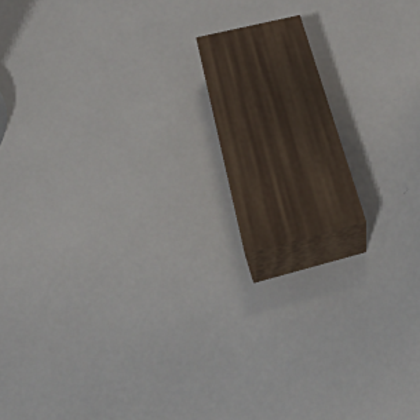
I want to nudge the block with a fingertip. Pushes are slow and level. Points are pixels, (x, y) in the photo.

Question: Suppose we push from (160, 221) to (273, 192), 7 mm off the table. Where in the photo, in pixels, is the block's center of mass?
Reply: (278, 141)

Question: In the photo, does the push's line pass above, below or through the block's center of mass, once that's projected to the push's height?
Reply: Below it

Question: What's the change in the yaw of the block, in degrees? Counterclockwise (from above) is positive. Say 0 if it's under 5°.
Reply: 27
